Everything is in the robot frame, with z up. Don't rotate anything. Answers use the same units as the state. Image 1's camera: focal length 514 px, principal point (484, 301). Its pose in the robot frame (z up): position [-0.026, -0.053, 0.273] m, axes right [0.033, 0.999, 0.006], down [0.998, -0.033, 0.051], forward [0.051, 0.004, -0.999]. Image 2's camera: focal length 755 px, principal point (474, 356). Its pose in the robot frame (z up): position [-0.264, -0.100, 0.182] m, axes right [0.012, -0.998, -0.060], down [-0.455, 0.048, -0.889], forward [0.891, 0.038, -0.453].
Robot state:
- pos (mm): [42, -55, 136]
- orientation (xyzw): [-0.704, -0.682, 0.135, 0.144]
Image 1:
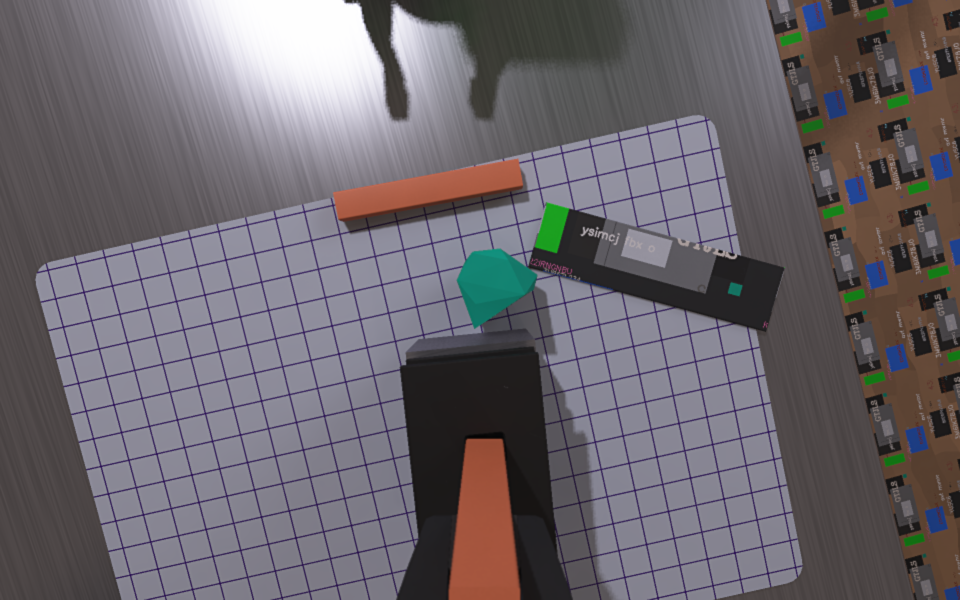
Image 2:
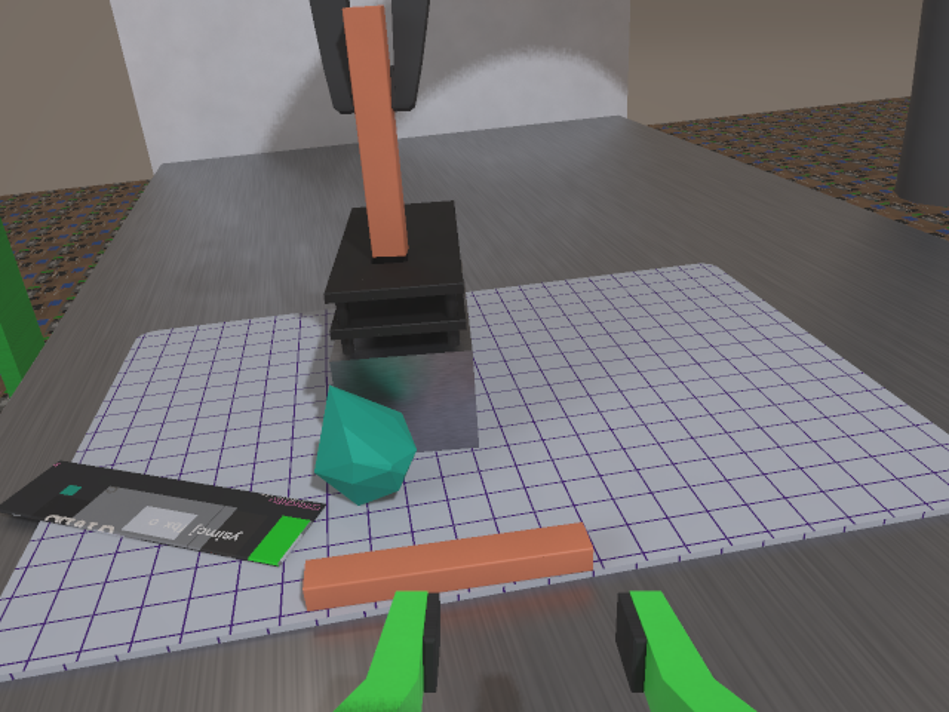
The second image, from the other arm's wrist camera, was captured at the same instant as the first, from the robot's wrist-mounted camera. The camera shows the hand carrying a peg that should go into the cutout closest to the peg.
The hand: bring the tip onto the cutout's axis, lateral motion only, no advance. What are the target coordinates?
[41, -55, 136]
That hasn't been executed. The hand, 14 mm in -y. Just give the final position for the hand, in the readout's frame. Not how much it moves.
[42, -69, 136]
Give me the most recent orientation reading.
[-0.704, -0.682, 0.135, 0.144]
